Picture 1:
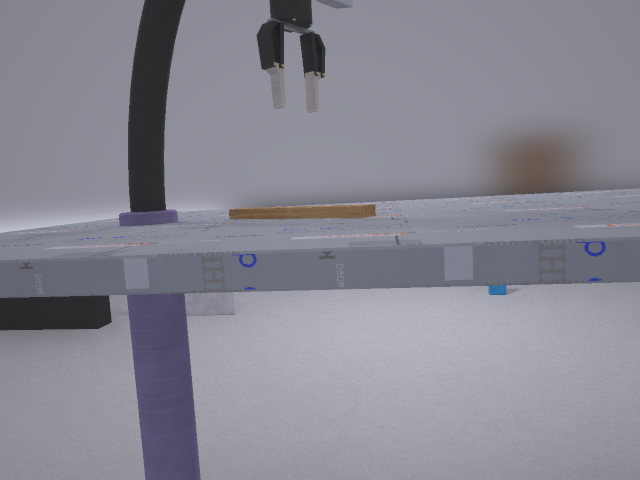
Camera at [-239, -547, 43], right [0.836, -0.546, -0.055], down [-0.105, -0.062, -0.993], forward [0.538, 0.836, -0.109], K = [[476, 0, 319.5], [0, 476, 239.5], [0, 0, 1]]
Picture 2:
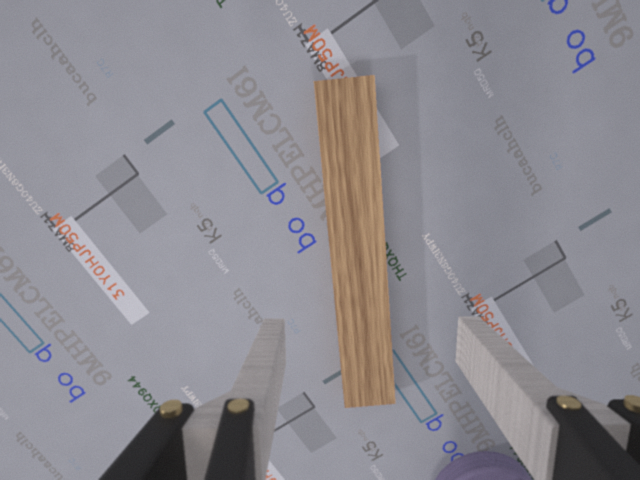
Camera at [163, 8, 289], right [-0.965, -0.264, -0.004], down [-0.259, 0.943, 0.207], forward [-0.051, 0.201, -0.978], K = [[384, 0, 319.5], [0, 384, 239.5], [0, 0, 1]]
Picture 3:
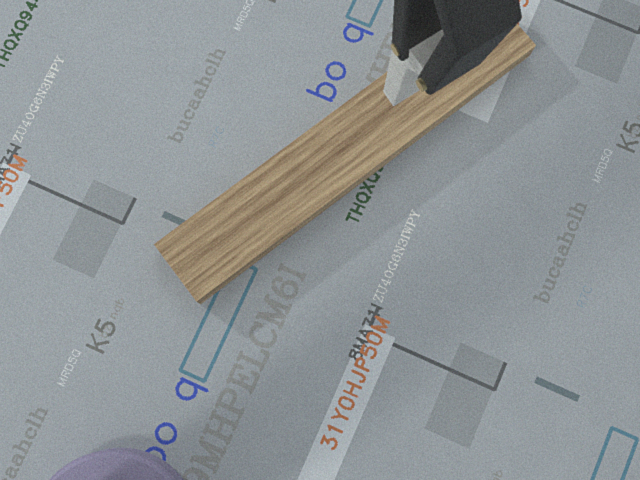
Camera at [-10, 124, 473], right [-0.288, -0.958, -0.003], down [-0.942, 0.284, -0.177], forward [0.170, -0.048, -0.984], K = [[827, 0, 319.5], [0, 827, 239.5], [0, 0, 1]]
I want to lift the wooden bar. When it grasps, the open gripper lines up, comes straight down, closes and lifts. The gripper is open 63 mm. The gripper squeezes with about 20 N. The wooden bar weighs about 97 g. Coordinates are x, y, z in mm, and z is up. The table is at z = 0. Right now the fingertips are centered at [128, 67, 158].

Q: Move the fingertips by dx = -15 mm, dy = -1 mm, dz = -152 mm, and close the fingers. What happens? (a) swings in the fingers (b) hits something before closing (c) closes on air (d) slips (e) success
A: e

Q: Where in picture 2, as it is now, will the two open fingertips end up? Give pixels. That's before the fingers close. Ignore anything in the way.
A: [323, 252] and [407, 251]

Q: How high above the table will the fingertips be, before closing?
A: 6 mm
